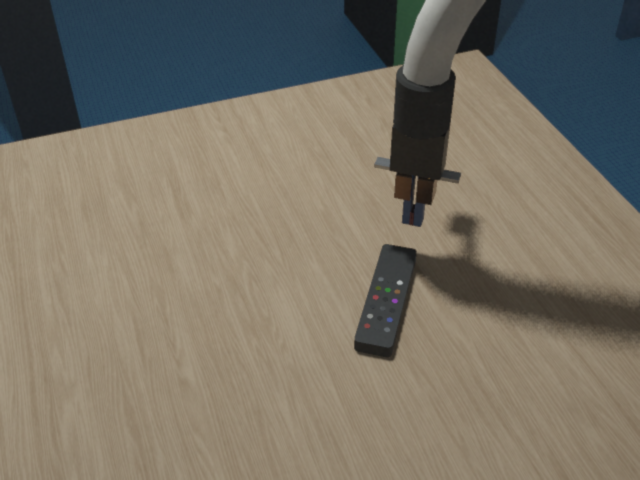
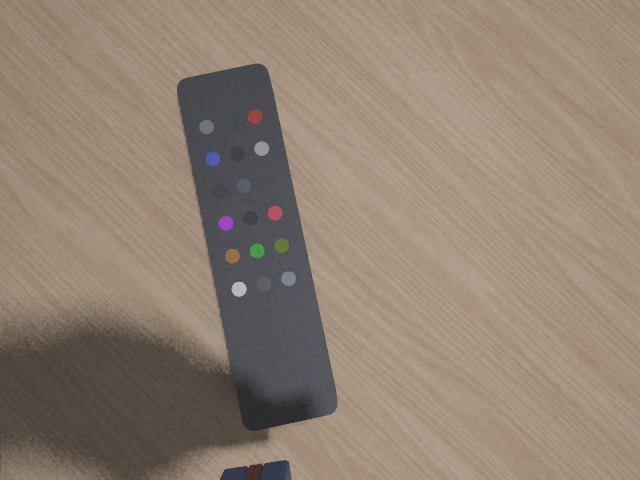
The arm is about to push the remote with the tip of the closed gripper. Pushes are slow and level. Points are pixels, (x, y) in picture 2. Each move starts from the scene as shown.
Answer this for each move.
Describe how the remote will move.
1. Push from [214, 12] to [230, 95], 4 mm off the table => It slides along with almost no turn.
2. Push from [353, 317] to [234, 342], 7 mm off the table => It slides, and turns clockwise by about 35° (seen from above).
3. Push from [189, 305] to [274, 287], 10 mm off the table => It slides, and turns counterclockwise by about 25° (seen from above).
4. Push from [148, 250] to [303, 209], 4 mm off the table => It slides, and turns clockwise by about 30° (seen from above).
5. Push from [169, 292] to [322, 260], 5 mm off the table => It slides, and turns counterclockwise by about 35° (seen from above).
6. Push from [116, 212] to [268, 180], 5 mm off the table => It slides, and turns clockwise by about 30° (seen from above).
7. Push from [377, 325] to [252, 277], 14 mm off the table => It slides, and turns clockwise by about 20° (seen from above).
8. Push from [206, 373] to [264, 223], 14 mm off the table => It slides, and turns counterclockwise by about 15° (seen from above).
